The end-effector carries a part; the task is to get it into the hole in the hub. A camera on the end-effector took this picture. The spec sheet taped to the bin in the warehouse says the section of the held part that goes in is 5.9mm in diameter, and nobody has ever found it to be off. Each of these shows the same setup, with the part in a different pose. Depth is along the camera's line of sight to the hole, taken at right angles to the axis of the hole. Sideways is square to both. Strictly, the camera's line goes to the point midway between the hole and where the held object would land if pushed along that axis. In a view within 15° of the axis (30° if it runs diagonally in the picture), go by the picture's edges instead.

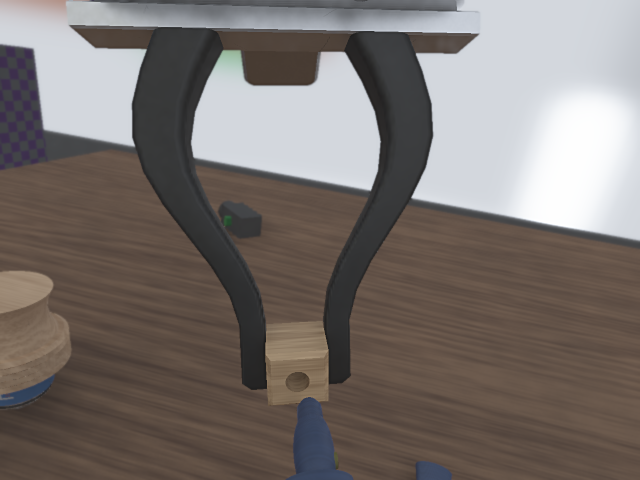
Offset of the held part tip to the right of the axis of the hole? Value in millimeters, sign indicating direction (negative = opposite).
2
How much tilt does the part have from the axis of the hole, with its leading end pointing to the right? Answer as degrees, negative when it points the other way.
0
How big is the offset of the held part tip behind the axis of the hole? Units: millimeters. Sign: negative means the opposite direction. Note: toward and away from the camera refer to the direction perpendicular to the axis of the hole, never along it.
1
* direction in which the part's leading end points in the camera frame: [-0.11, -0.33, 0.94]
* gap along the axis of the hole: 8 mm

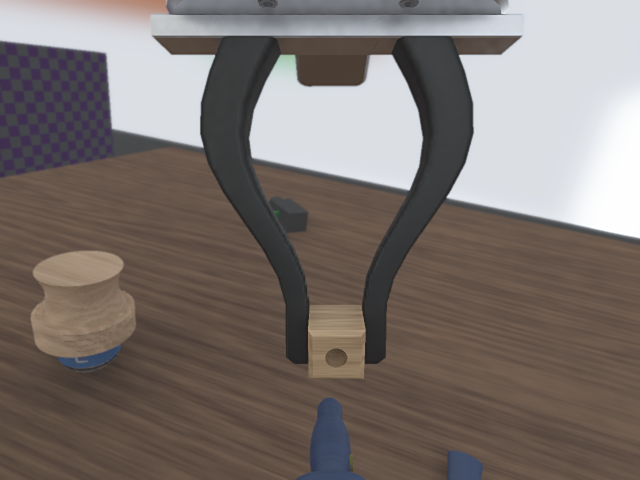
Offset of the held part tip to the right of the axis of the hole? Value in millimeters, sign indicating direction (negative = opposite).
-2
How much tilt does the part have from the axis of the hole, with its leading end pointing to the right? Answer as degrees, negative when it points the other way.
0
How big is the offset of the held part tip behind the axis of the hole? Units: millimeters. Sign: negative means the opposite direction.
1
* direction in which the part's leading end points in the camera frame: [0.00, -0.33, 0.94]
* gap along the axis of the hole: 17 mm

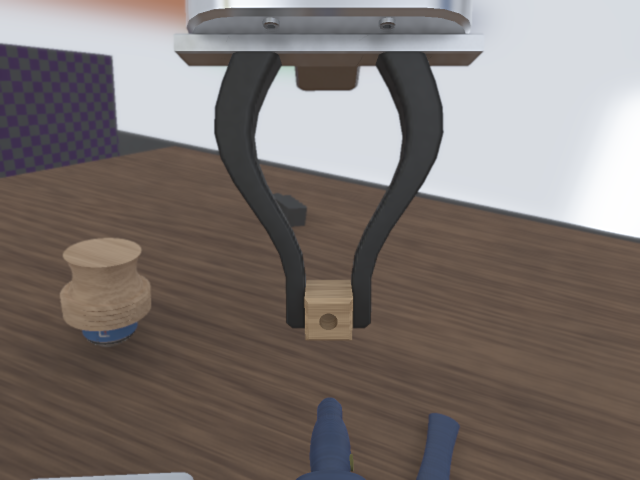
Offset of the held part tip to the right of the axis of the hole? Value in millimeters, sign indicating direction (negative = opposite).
0
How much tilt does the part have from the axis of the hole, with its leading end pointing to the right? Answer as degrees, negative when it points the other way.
0
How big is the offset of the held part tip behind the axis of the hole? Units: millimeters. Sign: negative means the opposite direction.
0
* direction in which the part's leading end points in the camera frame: [0.00, -0.33, 0.94]
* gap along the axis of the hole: 39 mm

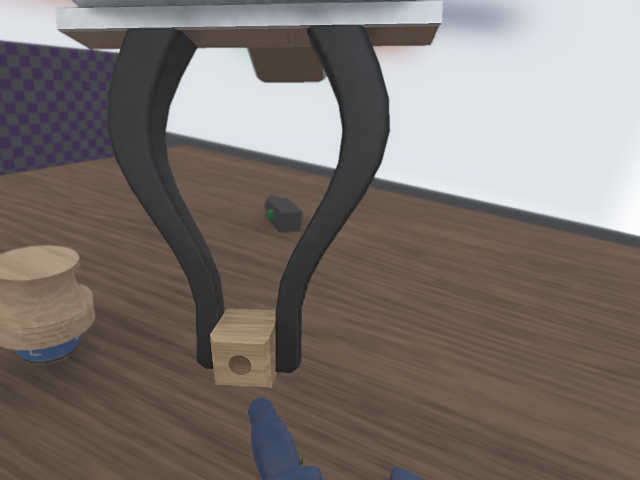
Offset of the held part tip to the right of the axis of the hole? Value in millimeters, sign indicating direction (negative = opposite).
8
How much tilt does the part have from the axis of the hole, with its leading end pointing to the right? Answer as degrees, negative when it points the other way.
-26
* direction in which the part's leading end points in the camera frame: [-0.37, -0.35, 0.86]
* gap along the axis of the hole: 14 mm

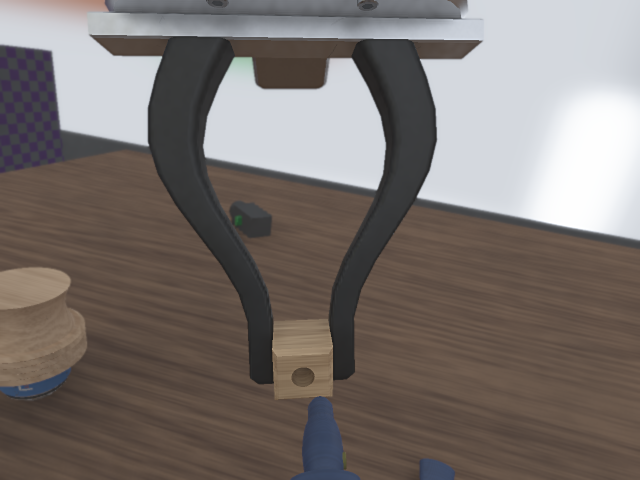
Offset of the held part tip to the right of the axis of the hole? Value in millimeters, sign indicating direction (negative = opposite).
4
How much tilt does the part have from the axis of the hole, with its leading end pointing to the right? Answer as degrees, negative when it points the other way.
2
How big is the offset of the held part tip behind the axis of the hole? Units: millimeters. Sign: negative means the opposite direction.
0
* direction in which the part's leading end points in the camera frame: [-0.05, -0.34, 0.94]
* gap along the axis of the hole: 11 mm

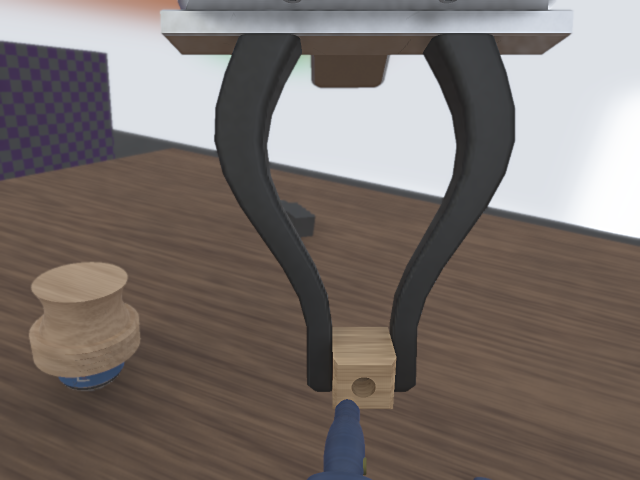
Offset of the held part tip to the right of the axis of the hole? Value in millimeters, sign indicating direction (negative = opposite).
-4
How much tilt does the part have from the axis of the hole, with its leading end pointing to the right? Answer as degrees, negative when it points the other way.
6
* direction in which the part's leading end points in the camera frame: [0.10, -0.33, 0.94]
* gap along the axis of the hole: 7 mm

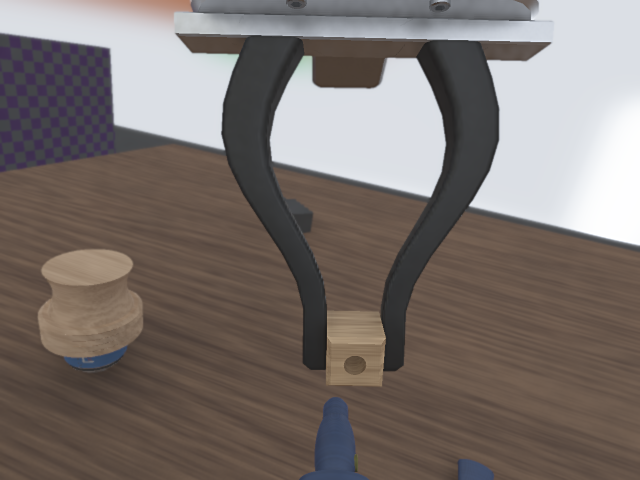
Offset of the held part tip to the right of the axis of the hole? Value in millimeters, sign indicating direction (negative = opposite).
-6
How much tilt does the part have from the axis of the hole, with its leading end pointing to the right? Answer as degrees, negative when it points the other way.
2
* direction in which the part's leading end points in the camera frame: [0.03, -0.34, 0.94]
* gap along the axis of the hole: 15 mm

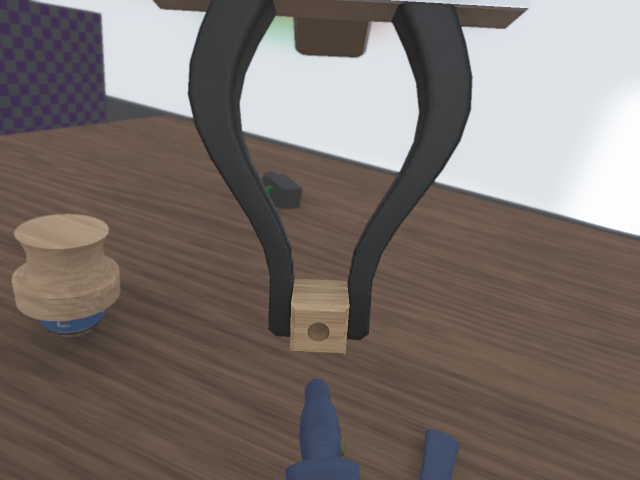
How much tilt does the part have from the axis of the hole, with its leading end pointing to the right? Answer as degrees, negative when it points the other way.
-4
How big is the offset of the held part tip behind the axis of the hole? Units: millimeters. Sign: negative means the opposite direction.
2
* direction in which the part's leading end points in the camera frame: [-0.07, -0.43, 0.90]
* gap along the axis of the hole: 19 mm
